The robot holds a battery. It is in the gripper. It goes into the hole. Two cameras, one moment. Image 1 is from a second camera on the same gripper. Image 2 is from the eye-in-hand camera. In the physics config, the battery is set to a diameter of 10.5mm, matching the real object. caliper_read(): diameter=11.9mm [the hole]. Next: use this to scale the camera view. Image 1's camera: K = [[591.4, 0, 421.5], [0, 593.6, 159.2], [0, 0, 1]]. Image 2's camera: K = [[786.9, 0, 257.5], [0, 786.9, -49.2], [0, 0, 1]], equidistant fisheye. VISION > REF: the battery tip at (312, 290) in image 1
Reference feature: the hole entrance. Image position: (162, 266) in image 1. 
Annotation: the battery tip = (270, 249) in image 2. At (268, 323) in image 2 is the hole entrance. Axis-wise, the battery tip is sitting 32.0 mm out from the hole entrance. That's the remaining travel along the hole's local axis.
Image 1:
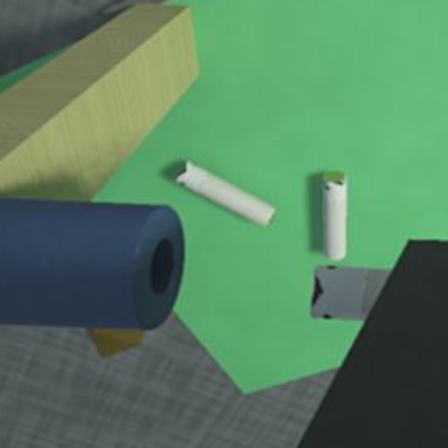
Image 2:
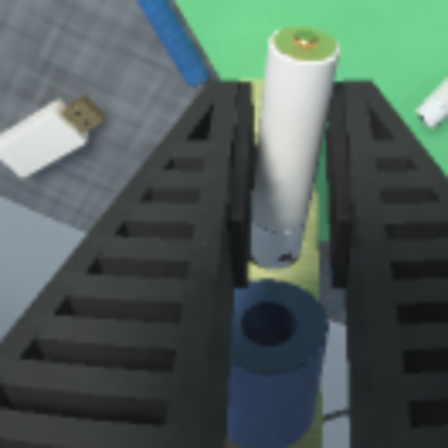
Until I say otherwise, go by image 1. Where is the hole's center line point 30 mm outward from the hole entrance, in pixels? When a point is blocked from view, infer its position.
(307, 272)
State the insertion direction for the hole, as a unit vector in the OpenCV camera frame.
[-1.00, -0.05, -0.02]
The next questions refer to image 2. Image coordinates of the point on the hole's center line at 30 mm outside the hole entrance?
(273, 233)
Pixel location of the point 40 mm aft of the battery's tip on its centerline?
(301, 65)
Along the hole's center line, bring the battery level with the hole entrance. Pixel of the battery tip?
(265, 345)
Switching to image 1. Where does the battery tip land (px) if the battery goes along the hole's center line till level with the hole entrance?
(151, 284)
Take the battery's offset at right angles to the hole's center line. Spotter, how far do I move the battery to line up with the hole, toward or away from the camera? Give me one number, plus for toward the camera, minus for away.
-4.6 mm
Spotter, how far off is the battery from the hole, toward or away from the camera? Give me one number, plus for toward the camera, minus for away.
+4.6 mm
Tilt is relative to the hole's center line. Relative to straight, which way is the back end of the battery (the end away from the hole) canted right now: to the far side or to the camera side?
Far side
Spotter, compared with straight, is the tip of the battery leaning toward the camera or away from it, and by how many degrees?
Toward the camera, 6°
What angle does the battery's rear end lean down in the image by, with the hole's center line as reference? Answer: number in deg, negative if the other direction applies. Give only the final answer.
+1
